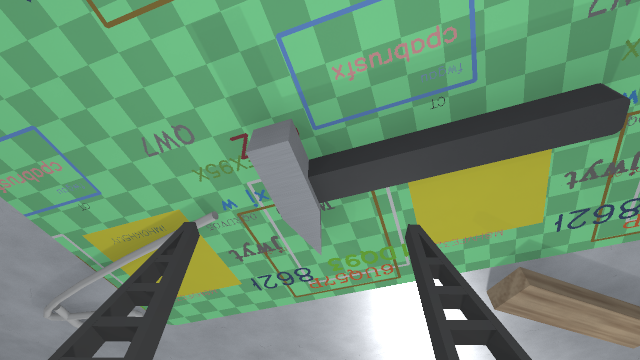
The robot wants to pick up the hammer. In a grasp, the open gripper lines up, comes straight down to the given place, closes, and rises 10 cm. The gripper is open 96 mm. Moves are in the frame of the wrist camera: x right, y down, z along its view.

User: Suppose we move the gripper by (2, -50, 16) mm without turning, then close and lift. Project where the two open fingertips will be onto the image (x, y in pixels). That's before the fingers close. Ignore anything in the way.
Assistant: (213, 125) and (402, 127)

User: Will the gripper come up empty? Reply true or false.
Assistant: true
